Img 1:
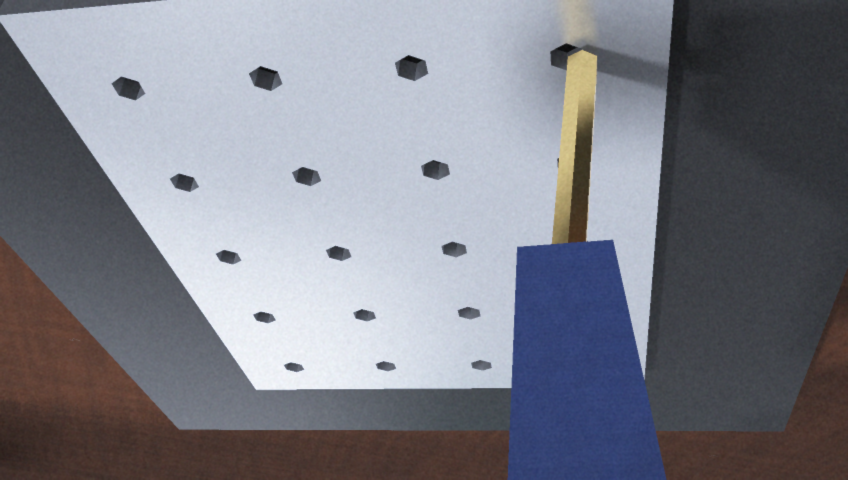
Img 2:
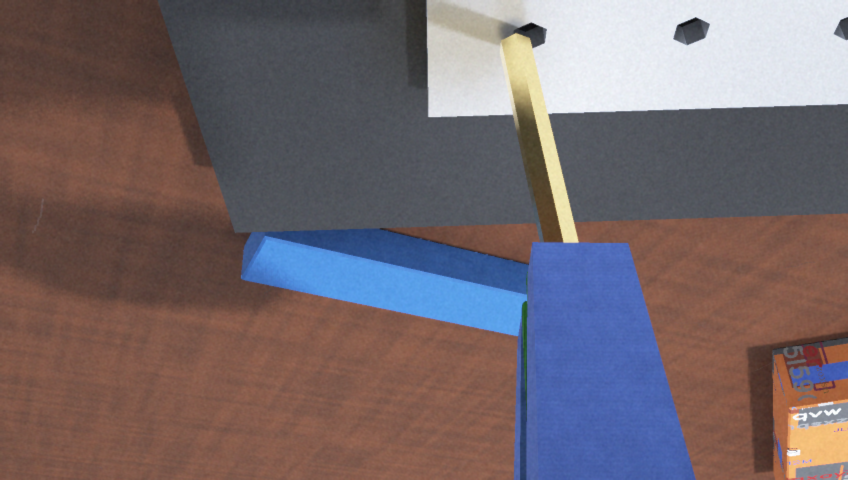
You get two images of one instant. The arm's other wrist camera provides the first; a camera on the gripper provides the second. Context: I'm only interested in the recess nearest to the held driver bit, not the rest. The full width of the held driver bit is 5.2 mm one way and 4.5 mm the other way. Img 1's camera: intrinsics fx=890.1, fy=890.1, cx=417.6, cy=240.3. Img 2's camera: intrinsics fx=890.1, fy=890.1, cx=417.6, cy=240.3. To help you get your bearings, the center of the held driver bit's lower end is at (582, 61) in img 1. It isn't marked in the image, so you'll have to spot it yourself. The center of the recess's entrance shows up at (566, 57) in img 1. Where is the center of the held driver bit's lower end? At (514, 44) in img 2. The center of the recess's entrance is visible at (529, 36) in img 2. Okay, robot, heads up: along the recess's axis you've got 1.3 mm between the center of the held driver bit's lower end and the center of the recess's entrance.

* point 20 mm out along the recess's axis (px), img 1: (569, 151)
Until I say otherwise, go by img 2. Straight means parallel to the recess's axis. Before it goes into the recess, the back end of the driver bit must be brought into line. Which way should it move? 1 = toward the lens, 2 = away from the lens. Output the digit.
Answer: 1
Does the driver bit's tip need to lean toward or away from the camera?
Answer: It needs to lean away from the camera.
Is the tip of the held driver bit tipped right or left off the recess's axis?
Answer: left
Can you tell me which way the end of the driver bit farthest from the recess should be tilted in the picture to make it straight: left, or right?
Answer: Left
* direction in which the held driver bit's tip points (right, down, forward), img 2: [-0.10, -0.84, 0.54]
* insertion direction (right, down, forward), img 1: [0.08, -0.81, 0.58]
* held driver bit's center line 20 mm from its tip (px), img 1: (575, 155)
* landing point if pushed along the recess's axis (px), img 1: (582, 55)
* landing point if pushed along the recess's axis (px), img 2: (513, 37)
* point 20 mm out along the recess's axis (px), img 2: (542, 134)
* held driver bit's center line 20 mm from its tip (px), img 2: (537, 144)
